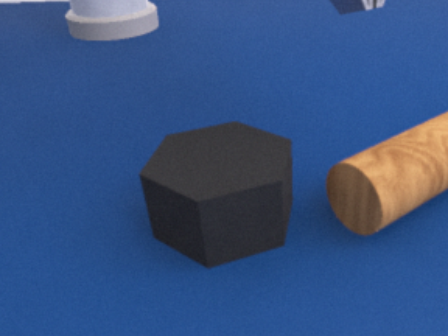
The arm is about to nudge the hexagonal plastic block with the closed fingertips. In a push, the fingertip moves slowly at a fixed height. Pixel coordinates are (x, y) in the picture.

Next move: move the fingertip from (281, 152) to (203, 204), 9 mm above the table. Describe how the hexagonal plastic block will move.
It slides, and turns counterclockwise by about 35° (seen from above).
